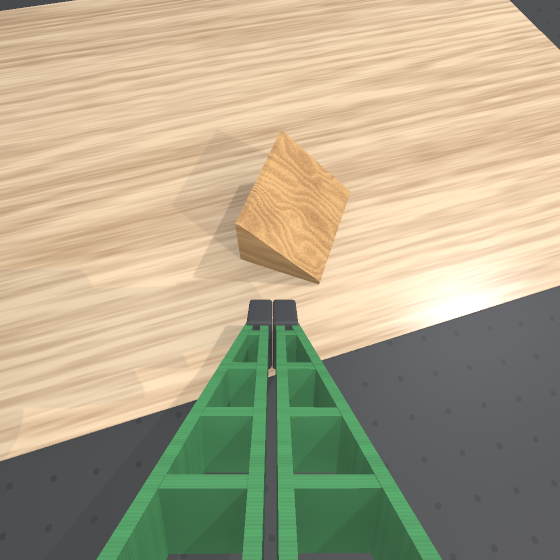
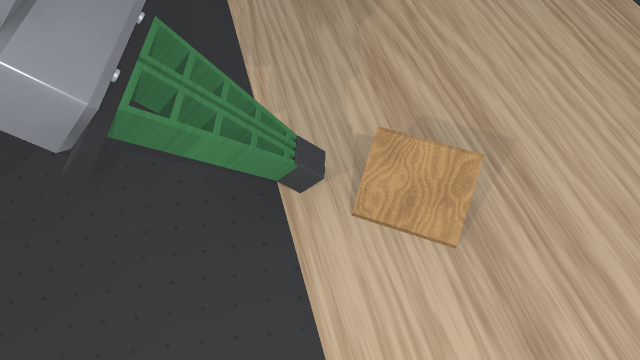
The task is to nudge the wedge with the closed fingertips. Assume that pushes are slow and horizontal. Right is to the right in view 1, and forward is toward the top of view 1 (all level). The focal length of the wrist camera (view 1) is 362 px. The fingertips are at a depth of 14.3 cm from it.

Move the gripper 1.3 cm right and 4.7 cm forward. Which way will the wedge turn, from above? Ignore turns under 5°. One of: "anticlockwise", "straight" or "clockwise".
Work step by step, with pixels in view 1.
The push goes from (272, 321) to (303, 222).
In view 1, it goes mostly up.
The center of mass is at (288, 210).
The push's line passes right of the center of mass.
Pushing up, right of the center of mass, turns it counterclockwise.
Answer: anticlockwise
